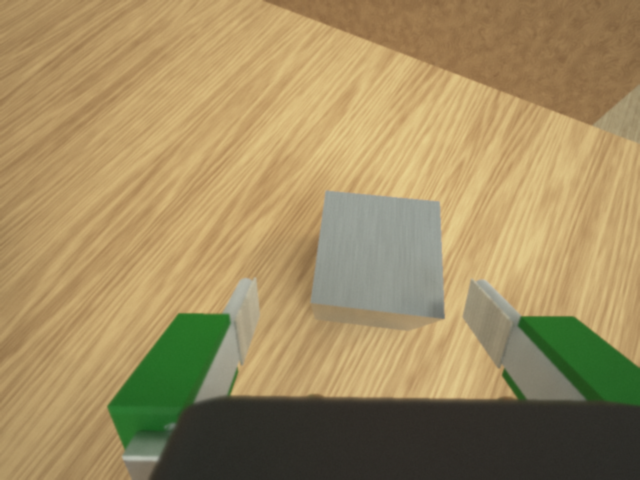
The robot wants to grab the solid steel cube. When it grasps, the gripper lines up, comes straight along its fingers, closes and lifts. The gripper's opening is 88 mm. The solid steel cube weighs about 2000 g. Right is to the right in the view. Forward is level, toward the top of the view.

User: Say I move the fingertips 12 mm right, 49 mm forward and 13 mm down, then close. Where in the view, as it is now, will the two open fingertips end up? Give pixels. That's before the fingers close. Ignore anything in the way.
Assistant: [292, 209] and [459, 209]

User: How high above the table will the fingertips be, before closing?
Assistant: 67 mm

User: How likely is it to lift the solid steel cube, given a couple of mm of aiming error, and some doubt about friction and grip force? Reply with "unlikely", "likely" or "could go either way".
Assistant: could go either way

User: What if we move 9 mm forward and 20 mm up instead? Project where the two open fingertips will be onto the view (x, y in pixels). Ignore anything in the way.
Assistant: [248, 260] and [486, 261]

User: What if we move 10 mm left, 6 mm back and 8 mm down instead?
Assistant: [238, 313] and [437, 314]

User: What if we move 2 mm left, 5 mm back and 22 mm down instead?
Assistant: [263, 316] and [444, 318]
